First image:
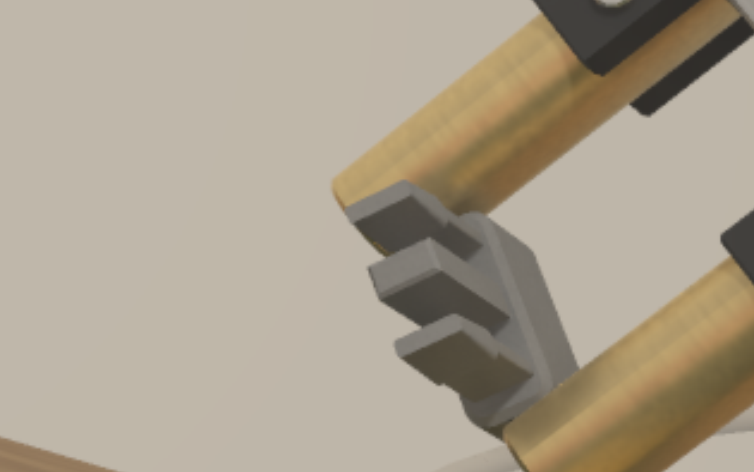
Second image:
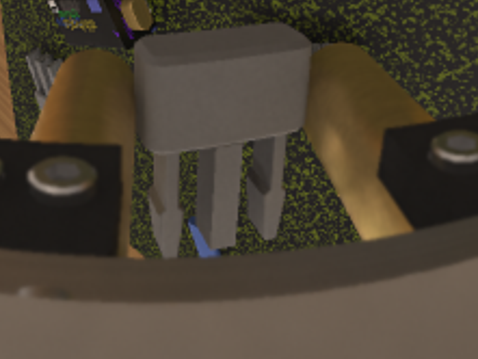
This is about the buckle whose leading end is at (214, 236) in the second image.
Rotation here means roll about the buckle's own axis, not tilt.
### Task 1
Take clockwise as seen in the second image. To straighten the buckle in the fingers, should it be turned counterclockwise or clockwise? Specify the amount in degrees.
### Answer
13.8° clockwise
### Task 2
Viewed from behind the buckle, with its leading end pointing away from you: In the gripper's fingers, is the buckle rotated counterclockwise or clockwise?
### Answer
Counterclockwise
